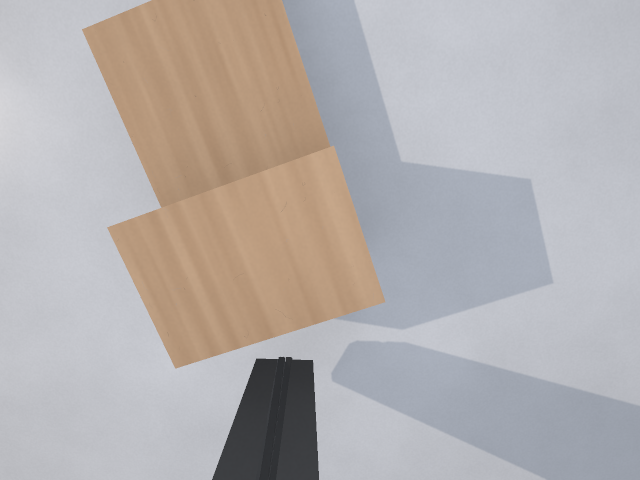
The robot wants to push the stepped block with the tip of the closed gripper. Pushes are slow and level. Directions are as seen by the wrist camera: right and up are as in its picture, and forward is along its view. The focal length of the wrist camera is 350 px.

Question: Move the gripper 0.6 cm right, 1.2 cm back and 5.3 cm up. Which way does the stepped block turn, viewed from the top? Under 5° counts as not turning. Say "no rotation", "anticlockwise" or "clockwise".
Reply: anticlockwise

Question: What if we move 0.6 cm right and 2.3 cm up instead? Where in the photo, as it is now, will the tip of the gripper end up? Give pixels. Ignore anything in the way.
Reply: (305, 297)
